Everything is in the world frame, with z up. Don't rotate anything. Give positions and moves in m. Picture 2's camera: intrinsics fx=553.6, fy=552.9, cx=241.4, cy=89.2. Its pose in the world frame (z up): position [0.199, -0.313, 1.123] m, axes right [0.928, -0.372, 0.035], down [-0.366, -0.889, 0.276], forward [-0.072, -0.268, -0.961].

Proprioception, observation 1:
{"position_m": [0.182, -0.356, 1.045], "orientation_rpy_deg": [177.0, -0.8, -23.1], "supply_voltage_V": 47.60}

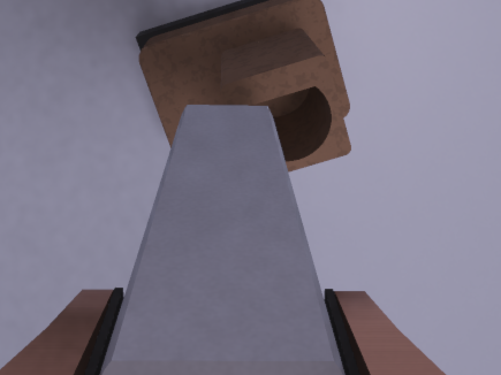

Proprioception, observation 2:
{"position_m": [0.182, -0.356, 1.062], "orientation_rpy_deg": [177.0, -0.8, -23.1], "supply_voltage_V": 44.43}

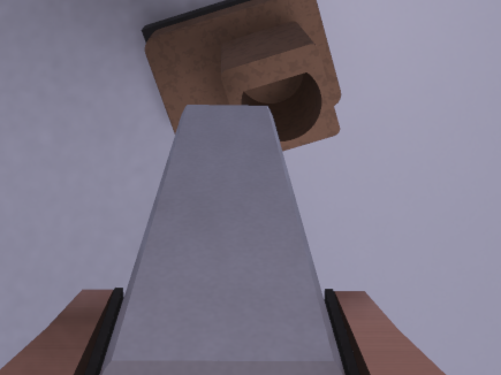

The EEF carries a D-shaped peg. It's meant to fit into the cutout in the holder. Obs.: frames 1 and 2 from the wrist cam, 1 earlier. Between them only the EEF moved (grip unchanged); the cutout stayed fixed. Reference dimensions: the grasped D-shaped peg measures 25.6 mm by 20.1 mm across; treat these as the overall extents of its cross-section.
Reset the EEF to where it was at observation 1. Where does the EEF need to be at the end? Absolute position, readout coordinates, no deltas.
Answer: [0.182, -0.356, 1.045]
